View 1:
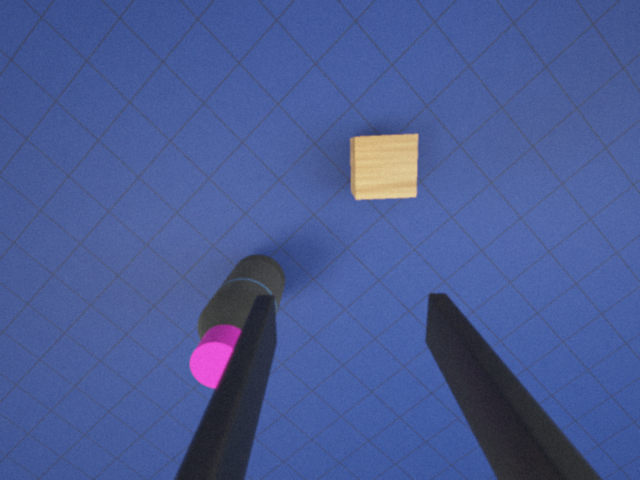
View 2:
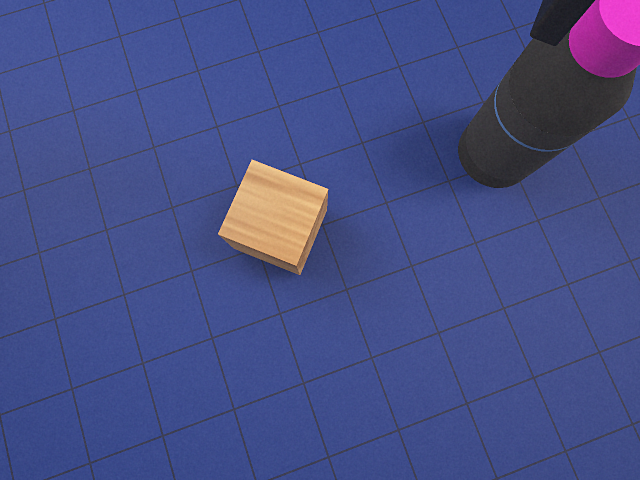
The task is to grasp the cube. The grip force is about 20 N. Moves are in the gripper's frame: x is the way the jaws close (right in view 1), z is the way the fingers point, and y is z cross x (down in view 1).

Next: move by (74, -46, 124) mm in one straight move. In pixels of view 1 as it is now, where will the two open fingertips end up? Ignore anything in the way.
(401, 174) and (485, 173)

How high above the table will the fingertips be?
36 mm

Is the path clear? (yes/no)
no

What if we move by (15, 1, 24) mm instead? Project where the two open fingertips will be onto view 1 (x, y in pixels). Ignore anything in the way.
(315, 295) and (442, 293)

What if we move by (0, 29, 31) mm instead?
(287, 341) and (404, 340)

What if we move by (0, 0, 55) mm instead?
(289, 270) and (397, 269)

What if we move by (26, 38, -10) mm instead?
(343, 417) and (492, 416)
